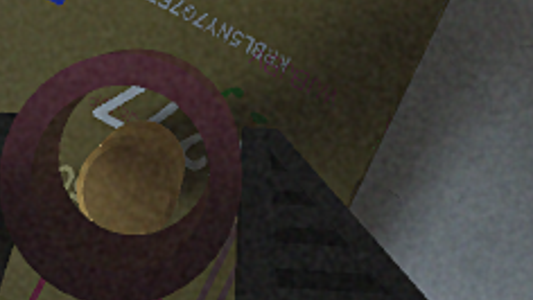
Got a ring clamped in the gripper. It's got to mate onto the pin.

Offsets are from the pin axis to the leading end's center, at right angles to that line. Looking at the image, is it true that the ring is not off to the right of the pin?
No

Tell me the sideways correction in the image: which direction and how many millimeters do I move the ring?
Left, 2 mm

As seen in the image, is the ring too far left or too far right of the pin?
Too far right

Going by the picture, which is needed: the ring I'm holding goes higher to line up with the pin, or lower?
lower
